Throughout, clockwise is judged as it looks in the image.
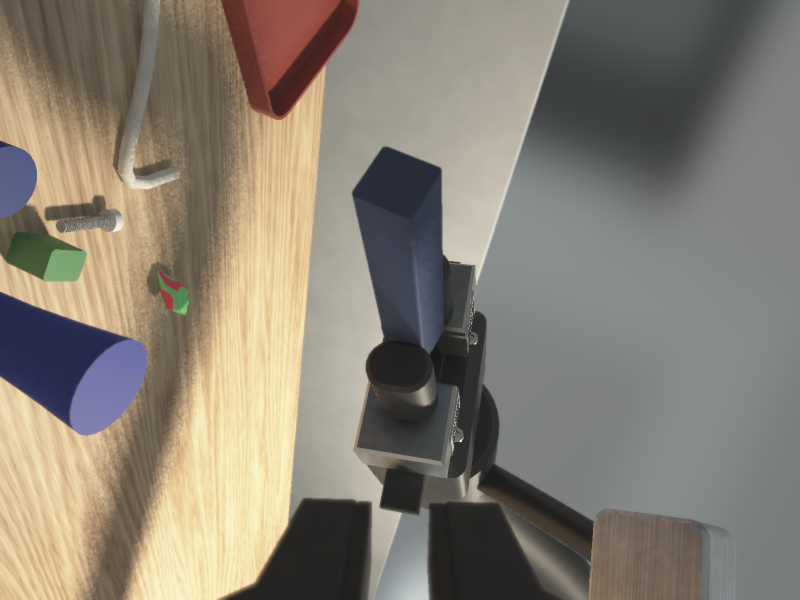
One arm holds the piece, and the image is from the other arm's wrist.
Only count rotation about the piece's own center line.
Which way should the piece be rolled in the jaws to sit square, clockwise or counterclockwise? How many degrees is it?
counterclockwise, 18°
